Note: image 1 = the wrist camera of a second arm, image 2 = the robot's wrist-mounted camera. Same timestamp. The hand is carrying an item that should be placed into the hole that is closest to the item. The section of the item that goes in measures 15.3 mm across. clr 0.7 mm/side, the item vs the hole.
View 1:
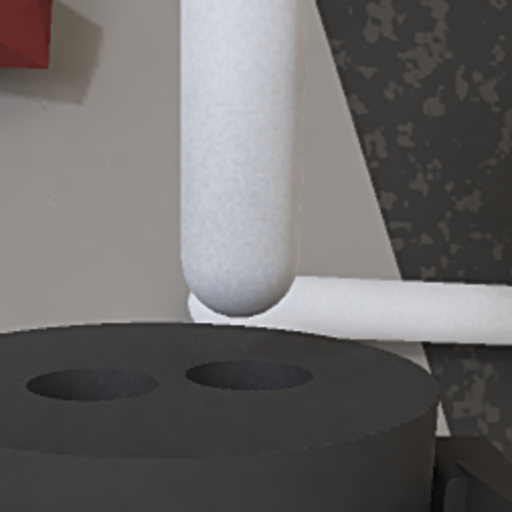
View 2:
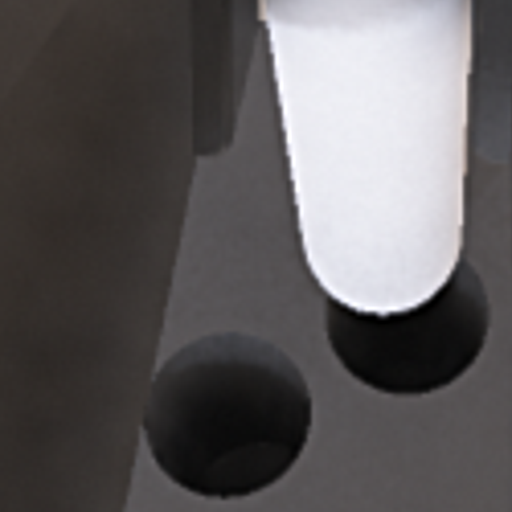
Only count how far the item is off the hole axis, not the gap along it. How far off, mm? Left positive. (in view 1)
1.4 mm

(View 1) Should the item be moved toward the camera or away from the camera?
toward the camera

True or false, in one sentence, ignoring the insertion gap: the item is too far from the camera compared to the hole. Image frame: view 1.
True, it is too far from the camera.

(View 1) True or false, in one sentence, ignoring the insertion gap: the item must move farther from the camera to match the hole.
False, it must not move farther from the camera.
